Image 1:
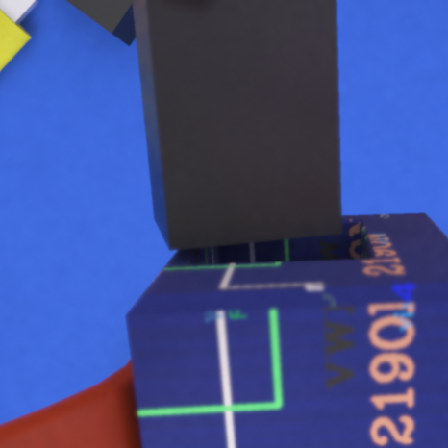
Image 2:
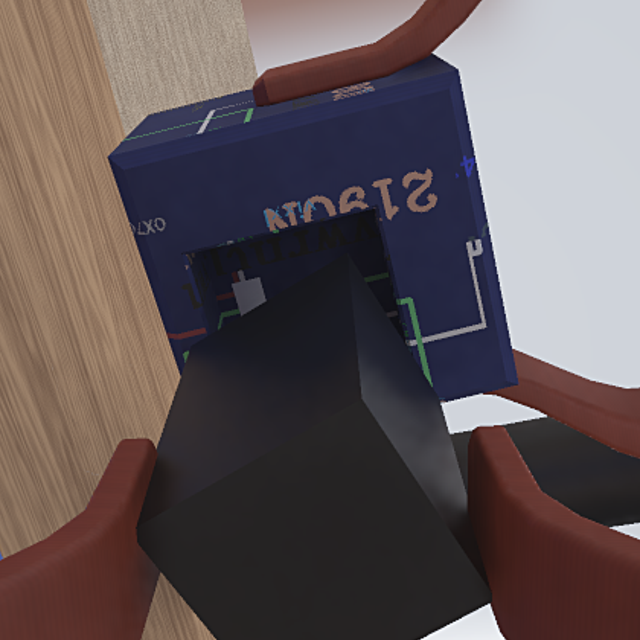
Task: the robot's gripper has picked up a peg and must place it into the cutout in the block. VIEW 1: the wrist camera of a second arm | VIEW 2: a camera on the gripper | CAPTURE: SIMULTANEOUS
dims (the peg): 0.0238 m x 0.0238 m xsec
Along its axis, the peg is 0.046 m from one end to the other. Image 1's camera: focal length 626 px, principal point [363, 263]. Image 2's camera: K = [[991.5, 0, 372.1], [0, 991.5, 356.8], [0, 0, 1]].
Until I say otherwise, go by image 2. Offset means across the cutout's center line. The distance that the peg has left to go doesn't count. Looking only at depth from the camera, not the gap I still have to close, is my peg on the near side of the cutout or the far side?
It's on the far side.

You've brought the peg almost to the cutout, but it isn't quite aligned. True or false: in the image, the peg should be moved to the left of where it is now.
True

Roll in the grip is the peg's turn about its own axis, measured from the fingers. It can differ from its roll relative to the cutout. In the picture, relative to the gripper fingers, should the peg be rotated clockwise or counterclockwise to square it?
It should be rotated clockwise.

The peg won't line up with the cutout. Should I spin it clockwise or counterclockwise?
Spin it 17.8° clockwise.

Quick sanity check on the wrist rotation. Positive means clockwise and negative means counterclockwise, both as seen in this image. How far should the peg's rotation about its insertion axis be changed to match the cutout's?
17.8°
